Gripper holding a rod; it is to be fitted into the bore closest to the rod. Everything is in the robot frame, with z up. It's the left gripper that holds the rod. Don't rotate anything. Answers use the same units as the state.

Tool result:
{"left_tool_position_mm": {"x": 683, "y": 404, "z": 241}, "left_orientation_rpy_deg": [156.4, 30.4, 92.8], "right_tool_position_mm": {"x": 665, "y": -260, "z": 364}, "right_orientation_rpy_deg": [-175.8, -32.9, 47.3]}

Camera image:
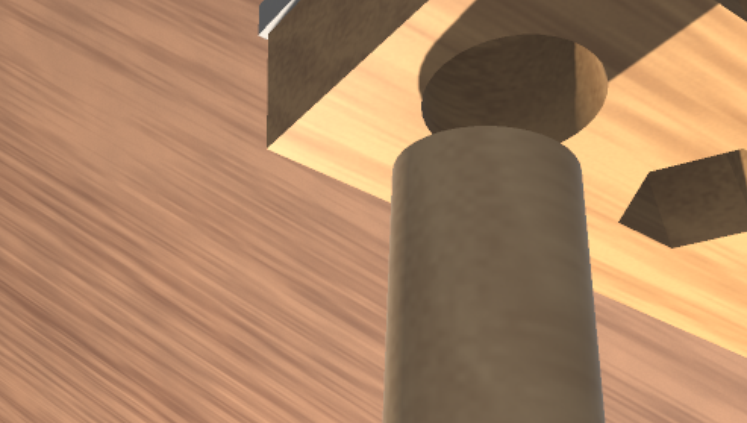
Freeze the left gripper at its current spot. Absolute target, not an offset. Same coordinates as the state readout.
{"x": 683, "y": 404, "z": 241}
